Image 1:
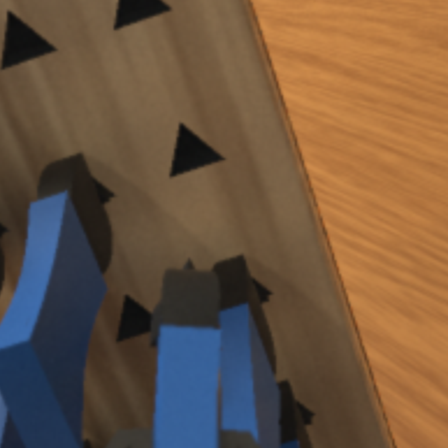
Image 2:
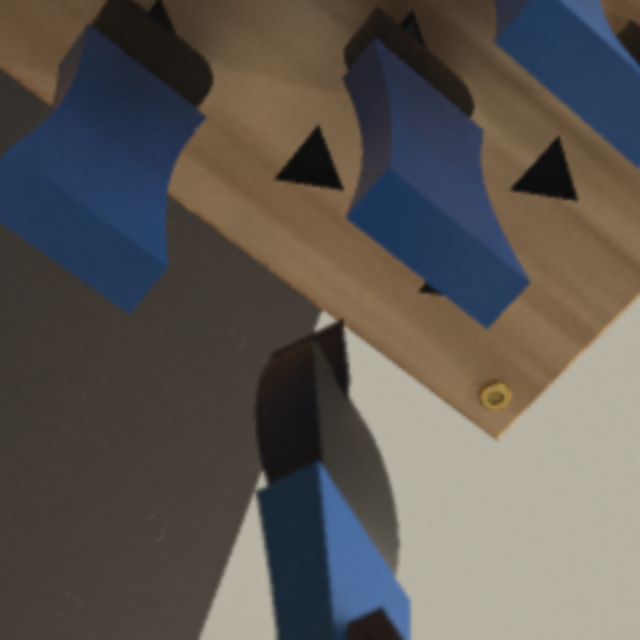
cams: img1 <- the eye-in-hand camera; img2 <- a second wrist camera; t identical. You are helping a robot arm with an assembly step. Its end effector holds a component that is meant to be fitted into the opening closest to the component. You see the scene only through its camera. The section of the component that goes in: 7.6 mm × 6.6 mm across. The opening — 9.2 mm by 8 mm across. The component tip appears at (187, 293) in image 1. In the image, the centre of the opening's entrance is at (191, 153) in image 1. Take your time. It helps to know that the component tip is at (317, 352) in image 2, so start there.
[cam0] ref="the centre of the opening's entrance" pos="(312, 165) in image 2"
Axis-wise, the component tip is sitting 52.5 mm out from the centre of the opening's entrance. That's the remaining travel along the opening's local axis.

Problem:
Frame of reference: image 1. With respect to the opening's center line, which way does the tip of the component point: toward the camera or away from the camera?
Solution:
away

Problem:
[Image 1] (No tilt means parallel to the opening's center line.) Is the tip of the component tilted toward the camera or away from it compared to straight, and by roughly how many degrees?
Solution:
Away from the camera, 6°

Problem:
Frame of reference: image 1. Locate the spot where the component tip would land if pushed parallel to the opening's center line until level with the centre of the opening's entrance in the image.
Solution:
(189, 143)

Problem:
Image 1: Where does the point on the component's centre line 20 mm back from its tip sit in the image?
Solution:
(185, 363)

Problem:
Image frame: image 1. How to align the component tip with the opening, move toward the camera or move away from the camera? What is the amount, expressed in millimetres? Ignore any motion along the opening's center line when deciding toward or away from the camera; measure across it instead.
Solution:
1.6 mm away

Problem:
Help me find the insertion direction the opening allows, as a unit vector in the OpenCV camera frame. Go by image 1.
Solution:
[0.01, -0.45, 0.89]

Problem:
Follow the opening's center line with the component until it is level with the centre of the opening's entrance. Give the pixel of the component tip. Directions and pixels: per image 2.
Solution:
(321, 174)

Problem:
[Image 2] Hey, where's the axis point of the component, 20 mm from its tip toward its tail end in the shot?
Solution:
(328, 473)

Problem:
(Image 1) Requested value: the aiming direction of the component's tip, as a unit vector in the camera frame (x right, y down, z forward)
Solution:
[0.01, -0.36, 0.93]

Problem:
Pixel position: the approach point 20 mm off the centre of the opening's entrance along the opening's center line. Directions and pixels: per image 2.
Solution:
(310, 220)

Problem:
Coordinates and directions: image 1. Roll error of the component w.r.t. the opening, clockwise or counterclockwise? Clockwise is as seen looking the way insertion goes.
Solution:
clockwise

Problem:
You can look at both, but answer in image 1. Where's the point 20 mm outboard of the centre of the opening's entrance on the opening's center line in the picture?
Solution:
(191, 201)
